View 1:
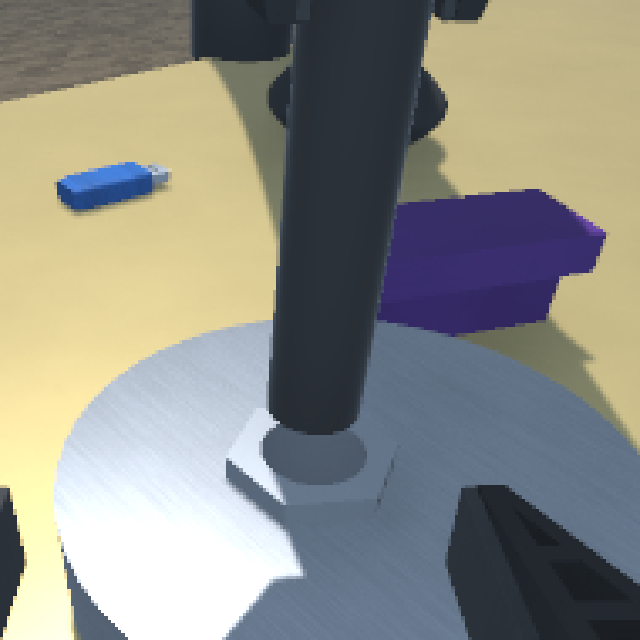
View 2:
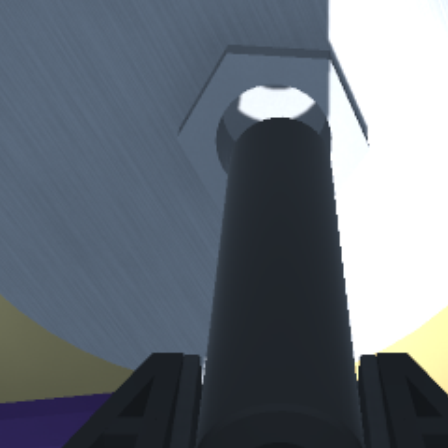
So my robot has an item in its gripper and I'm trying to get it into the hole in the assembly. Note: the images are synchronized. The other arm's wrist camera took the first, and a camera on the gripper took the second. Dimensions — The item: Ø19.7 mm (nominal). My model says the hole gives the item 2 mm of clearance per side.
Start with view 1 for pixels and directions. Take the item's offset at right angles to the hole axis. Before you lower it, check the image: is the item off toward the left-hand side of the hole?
Yes
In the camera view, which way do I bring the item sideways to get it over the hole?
To the right
